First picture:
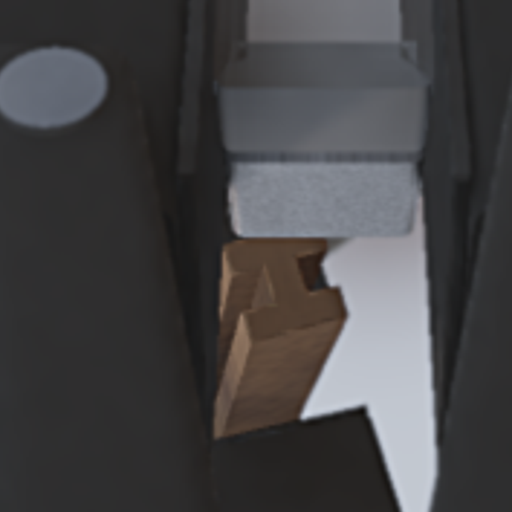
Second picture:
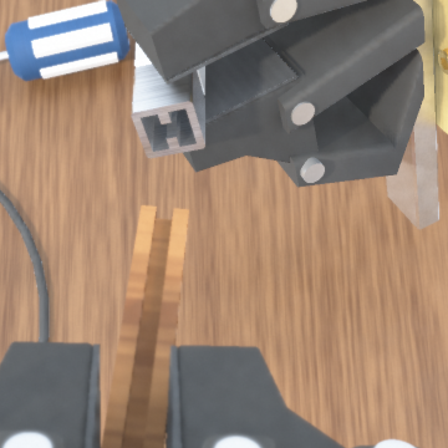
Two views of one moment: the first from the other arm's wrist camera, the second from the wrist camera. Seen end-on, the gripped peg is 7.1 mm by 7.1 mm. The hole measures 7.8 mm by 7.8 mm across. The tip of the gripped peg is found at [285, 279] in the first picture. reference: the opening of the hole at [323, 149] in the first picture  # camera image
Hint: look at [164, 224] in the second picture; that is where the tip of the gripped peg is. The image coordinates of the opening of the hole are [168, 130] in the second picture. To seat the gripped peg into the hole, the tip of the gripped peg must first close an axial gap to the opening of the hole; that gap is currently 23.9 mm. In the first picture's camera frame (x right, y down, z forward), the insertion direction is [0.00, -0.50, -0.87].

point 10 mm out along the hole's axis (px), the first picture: [323, 205]
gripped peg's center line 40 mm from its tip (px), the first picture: [244, 398]
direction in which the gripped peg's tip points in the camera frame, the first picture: [0.10, -0.46, -0.88]
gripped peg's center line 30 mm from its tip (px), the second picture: [142, 382]
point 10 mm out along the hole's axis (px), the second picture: [167, 172]
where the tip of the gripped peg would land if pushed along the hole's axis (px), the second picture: [167, 118]
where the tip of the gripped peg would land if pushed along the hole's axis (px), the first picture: [279, 157]
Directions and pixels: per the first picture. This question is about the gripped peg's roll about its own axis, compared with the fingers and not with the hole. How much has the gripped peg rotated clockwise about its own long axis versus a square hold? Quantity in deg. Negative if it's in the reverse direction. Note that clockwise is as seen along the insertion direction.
0
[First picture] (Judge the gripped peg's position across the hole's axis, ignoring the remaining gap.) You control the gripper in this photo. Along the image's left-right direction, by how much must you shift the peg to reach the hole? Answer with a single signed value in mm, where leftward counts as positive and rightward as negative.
-2.6 mm
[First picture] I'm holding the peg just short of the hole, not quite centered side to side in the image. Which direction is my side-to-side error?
Leftward.
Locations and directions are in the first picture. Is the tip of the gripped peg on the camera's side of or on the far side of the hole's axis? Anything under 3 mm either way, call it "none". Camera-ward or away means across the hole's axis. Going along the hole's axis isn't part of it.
none
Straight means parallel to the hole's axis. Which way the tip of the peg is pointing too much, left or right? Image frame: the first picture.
It points too much to the right.
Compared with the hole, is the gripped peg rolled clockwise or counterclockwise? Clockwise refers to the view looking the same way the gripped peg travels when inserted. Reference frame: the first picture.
clockwise
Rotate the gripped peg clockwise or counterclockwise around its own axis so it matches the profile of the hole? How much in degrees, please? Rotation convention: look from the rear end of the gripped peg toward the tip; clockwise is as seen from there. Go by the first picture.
counterclockwise, 17°
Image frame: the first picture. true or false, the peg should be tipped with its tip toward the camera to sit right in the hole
false
